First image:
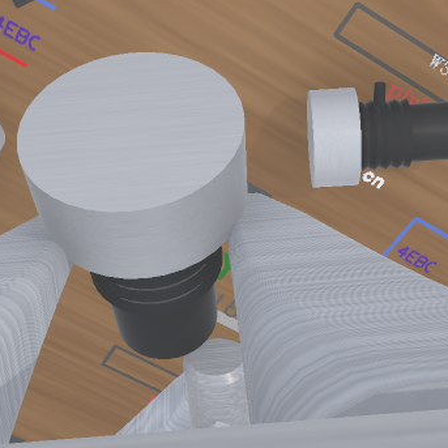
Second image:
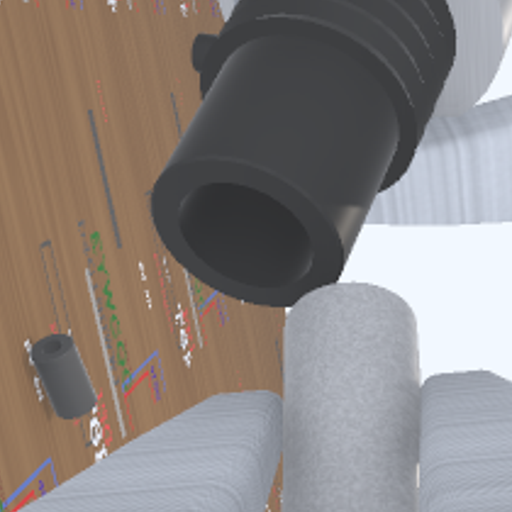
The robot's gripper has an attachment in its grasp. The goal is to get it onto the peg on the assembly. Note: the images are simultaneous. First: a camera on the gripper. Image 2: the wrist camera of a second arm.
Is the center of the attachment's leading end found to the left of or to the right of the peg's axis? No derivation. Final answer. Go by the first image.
left
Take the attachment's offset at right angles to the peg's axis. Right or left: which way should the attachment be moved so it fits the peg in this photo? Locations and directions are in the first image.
right
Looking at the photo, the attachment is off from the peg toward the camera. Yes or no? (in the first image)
No
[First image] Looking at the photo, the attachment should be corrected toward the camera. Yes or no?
Yes
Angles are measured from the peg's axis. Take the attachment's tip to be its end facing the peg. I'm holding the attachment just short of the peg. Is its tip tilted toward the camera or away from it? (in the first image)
Away from the camera.
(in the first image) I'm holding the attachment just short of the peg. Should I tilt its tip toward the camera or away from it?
Toward the camera.
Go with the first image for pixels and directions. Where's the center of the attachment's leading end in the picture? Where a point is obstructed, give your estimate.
[167, 315]
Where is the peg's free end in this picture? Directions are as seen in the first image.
[216, 356]
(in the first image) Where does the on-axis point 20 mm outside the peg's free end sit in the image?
[207, 266]
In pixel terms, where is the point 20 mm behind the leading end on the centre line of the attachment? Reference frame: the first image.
[154, 252]
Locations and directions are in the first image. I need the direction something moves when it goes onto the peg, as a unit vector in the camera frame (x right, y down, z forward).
[0.09, 0.85, 0.52]
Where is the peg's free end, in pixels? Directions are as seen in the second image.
[350, 319]
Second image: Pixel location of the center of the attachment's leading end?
[245, 237]
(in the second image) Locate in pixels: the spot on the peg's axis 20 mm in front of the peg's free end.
[347, 181]
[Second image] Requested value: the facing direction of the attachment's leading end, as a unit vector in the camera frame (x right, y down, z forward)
[-0.27, 0.75, -0.60]
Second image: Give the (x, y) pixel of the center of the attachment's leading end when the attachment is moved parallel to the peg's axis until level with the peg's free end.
[244, 262]
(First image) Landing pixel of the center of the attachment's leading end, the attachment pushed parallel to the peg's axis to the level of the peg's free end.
[169, 329]
